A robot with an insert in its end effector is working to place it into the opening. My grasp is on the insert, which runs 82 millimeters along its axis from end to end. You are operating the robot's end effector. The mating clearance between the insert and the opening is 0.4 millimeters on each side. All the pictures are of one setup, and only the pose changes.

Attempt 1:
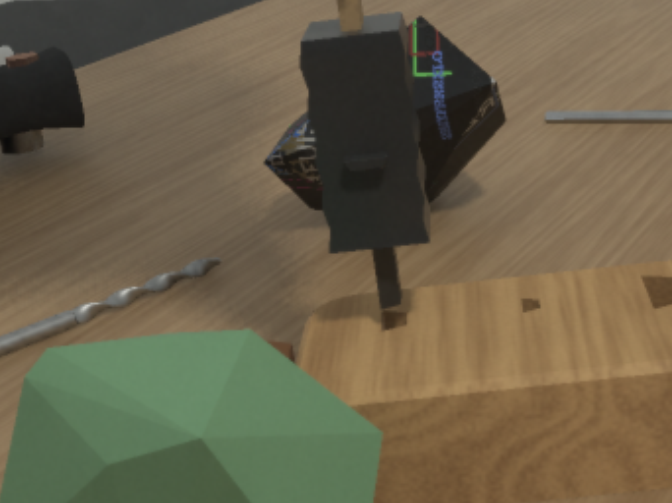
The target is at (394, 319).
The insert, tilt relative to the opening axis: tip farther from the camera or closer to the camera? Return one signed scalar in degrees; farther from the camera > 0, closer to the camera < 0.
0
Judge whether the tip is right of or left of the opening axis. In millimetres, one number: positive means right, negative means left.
0
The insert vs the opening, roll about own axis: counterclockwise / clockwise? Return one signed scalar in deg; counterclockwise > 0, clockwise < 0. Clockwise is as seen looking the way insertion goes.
0

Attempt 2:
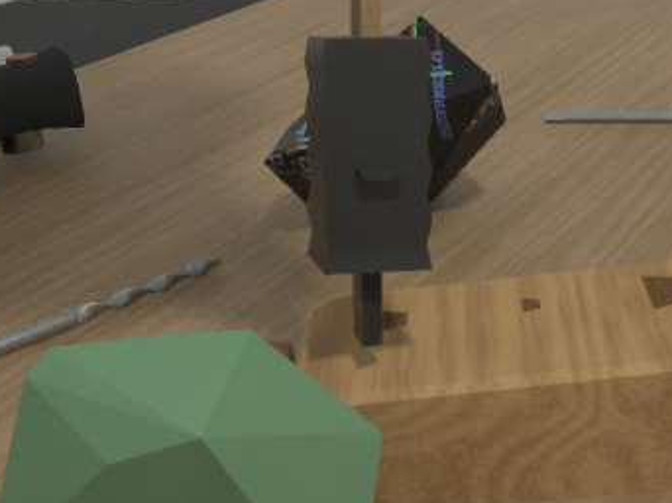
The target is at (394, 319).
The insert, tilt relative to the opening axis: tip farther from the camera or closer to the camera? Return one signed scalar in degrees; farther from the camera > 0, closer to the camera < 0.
-9
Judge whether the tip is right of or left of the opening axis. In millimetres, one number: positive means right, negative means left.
-4
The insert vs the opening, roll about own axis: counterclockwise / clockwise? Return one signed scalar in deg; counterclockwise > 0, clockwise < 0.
15

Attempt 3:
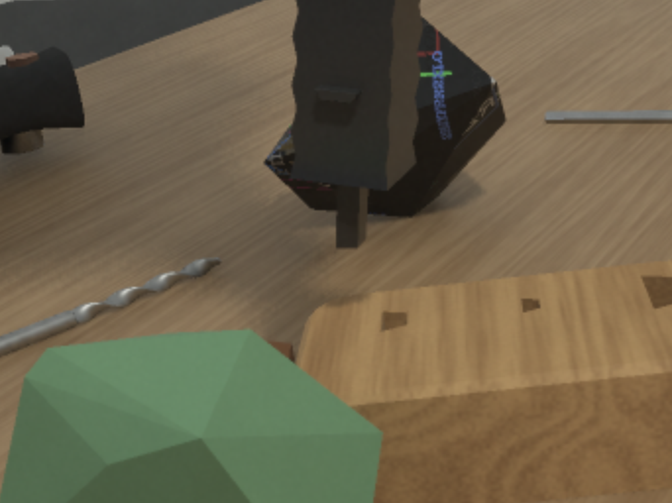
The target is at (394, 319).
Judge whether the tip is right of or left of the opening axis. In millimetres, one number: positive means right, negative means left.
-5
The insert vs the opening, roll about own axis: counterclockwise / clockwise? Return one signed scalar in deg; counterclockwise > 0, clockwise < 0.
-14

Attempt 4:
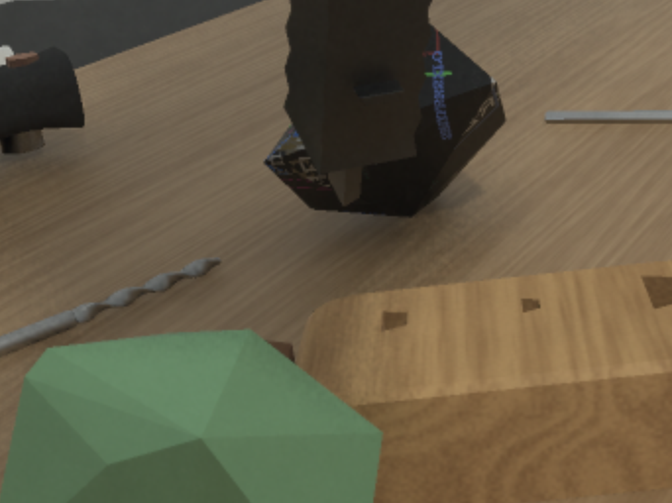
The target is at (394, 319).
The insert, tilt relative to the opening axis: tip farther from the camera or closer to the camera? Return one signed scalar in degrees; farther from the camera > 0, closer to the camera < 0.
25
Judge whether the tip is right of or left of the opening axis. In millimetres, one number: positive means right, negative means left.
-4
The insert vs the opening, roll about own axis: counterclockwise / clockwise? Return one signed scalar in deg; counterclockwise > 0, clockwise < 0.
23

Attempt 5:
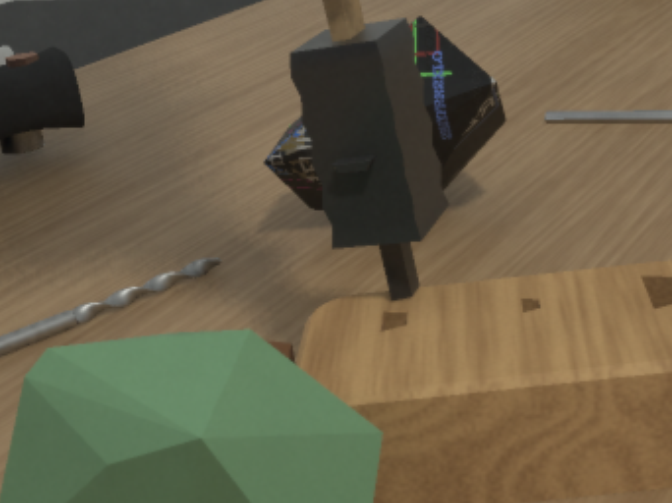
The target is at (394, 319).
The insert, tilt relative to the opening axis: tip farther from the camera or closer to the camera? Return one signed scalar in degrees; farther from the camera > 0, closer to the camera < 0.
0
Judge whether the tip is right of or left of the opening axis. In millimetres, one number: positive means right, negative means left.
3
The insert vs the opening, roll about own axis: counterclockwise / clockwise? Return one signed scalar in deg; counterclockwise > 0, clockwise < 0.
-16

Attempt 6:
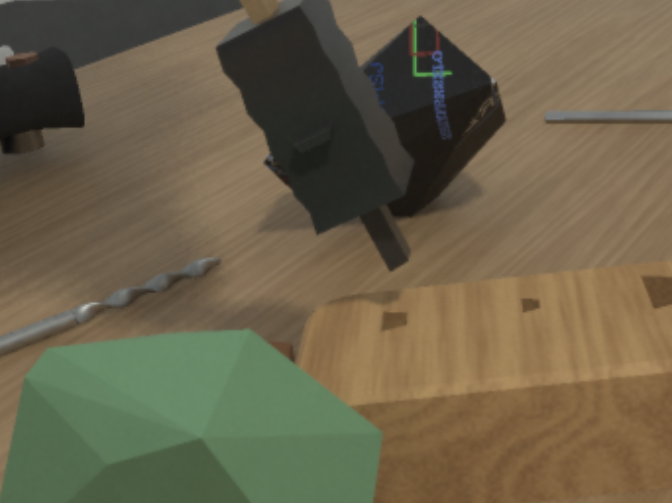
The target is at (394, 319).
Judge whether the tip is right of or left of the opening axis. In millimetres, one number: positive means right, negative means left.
2
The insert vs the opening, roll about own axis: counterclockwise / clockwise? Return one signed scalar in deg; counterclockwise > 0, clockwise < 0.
-5
